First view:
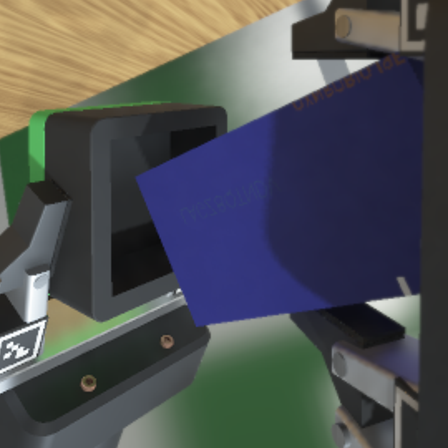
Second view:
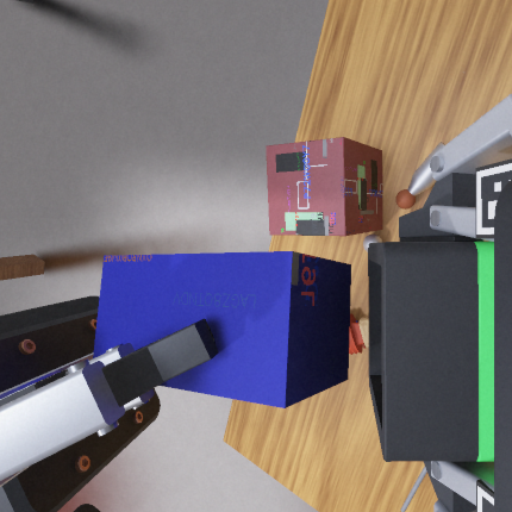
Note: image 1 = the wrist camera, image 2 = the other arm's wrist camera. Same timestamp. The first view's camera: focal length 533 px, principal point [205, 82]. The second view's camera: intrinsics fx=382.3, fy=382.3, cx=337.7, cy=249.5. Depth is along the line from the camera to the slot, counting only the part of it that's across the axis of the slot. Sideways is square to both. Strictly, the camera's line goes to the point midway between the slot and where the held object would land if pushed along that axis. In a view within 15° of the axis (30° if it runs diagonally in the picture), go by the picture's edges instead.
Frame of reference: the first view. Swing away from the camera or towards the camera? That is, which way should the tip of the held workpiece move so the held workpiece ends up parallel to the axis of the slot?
Towards

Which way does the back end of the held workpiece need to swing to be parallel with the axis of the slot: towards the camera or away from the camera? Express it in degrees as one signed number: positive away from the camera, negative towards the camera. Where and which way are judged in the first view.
11

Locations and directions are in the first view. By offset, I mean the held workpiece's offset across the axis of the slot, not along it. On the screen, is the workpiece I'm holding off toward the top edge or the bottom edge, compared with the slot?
bottom

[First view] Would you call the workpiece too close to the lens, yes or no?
No

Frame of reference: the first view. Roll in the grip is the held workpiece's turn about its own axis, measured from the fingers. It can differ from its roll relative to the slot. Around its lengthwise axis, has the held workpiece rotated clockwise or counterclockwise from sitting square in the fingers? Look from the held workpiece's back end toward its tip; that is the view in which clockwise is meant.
Counterclockwise

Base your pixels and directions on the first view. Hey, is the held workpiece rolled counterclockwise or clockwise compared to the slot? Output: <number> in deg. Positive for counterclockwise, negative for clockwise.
8

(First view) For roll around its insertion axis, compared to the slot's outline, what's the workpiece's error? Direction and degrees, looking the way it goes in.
Counterclockwise 8°

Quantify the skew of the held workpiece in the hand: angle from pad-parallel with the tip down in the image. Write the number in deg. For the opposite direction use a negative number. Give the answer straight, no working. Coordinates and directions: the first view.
25

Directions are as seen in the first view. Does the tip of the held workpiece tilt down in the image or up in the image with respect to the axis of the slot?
Down

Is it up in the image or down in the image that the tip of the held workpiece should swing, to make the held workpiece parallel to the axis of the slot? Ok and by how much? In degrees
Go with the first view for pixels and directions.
Up, 22 degrees

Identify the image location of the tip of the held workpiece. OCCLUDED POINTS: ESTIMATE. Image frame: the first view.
[214, 221]

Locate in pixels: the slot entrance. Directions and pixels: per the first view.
[168, 203]

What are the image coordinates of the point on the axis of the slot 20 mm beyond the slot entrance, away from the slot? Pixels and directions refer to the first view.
[217, 215]

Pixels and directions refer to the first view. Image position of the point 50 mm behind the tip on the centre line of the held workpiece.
[357, 174]

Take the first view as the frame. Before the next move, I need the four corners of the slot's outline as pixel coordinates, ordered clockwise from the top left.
[110, 139], [216, 125], [216, 254], [111, 297]

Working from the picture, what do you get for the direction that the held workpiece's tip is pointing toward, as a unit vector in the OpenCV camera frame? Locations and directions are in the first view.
[-0.66, 0.39, 0.64]

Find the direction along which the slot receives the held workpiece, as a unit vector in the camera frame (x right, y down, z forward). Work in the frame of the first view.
[-0.74, -0.03, 0.67]

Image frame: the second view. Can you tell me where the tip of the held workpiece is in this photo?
[324, 323]

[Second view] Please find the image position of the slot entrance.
[374, 330]

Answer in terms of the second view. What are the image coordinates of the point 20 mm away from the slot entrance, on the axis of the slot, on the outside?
[313, 330]

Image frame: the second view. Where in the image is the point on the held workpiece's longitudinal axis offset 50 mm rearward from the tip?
[205, 315]

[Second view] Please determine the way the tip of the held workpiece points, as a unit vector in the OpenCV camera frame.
[0.91, -0.02, -0.42]

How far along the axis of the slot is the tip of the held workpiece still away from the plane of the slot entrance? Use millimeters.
16 mm

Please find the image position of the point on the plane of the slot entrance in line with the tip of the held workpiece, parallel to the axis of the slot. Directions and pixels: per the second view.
[375, 323]

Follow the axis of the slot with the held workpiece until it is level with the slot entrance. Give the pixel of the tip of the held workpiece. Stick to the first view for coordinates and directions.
[175, 211]
